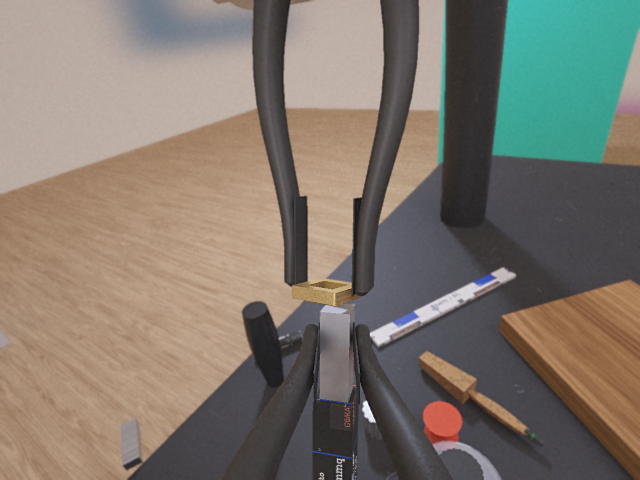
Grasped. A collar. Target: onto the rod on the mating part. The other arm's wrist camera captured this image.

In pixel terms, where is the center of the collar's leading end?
x=327, y=297

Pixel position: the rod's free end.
x=338, y=308

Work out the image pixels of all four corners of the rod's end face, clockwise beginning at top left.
x=327, y=302, x=354, y=304, x=349, y=314, x=320, y=311

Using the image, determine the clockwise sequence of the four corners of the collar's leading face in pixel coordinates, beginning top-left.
x=290, y=298, x=321, y=289, x=363, y=296, x=335, y=306

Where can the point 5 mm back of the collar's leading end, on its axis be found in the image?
x=328, y=285

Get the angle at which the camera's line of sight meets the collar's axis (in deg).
77 deg

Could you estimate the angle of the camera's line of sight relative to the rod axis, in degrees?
71 deg

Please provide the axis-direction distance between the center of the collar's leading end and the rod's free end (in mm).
4.3 mm

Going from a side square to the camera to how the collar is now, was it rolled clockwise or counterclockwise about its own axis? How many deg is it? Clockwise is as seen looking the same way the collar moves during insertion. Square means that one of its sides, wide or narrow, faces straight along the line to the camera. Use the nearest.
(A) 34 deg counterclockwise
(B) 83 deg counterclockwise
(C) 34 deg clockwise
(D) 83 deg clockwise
C

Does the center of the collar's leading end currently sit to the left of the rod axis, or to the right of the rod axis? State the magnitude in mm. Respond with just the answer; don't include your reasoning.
left, 4.2 mm

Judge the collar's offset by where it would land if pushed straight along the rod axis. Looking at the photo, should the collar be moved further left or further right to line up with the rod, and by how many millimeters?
Further right, 4.2 mm

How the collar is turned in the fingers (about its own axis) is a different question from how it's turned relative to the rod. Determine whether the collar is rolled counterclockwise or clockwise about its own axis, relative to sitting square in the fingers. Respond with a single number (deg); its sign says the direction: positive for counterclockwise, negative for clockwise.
-12

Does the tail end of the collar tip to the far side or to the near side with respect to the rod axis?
far side

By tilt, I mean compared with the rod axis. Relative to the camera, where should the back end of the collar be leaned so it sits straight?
Toward the camera

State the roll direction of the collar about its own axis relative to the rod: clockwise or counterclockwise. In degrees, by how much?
clockwise, 21 deg

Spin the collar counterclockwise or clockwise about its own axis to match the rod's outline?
counterclockwise

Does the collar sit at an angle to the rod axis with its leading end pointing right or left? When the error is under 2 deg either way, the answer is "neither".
neither
